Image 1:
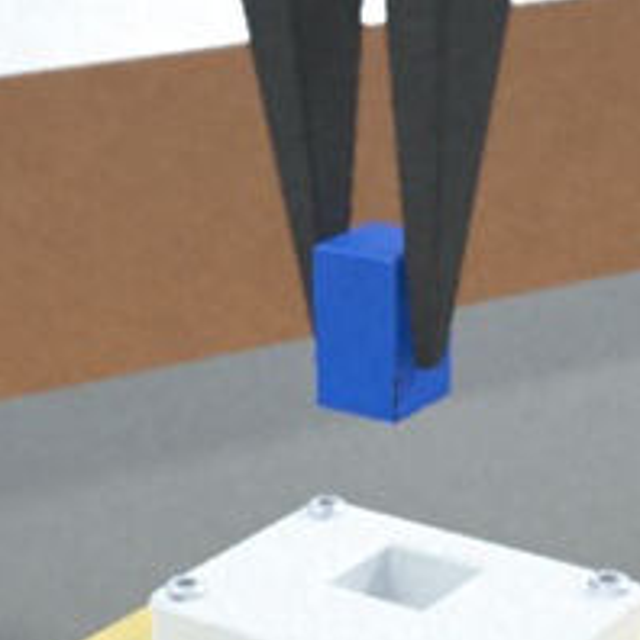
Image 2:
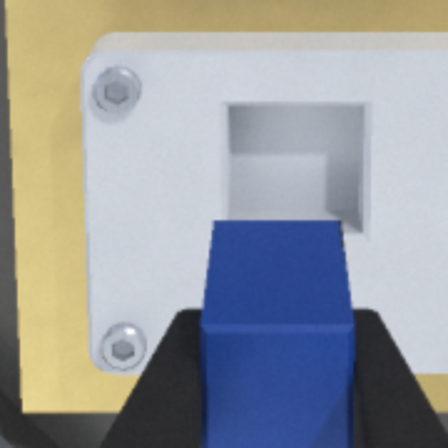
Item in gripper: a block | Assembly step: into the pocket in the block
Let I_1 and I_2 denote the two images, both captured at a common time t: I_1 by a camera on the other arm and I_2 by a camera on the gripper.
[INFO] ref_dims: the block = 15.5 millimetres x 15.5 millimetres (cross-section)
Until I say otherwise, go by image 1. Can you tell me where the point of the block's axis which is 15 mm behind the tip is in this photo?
[382, 314]
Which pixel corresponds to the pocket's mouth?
[404, 572]
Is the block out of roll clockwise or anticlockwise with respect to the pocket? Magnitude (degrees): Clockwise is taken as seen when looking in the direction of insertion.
0.0°
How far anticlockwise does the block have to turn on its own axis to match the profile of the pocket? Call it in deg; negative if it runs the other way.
0.0
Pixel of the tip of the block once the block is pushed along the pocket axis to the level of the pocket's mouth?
[384, 572]
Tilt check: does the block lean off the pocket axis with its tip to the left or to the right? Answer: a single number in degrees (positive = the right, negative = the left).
0.4
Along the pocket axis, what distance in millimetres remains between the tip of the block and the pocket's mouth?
31 mm
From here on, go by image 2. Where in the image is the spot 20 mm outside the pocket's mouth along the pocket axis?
[298, 227]
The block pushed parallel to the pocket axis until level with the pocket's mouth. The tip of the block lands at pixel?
[276, 185]
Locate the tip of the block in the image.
[277, 277]
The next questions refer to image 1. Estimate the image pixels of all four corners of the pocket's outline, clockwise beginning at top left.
[322, 579], [389, 538], [486, 565], [421, 609]
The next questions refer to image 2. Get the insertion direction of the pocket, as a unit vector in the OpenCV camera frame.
[0.00, -0.18, 0.98]
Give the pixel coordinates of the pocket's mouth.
[295, 172]
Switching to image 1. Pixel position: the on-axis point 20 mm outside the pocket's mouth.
[404, 463]
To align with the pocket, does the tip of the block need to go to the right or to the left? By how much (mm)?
3 mm right
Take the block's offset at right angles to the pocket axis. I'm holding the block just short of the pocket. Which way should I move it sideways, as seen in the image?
Right.
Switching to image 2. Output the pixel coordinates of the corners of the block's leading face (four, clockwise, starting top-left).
[219, 223], [335, 223], [334, 330], [220, 330]
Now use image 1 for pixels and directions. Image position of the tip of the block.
[383, 402]
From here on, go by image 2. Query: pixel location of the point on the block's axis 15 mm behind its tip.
[277, 337]
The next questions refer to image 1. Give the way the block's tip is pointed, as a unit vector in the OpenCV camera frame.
[0.06, 0.88, 0.47]
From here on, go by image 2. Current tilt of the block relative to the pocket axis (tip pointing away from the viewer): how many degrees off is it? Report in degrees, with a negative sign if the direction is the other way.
-0.4
